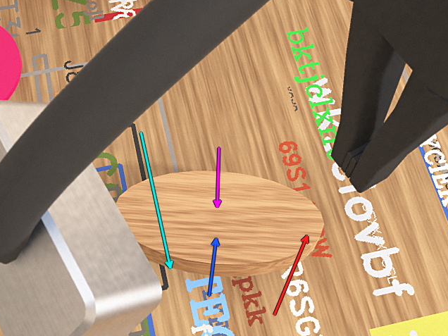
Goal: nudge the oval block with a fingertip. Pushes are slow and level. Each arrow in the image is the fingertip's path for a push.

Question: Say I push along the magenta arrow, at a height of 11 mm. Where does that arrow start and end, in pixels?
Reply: From (218, 148) to (217, 206)

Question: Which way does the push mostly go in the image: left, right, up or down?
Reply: down

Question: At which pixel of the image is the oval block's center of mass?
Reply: (218, 223)

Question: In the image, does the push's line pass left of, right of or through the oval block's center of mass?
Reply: Through it

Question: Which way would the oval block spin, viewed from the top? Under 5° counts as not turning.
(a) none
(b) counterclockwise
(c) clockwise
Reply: a
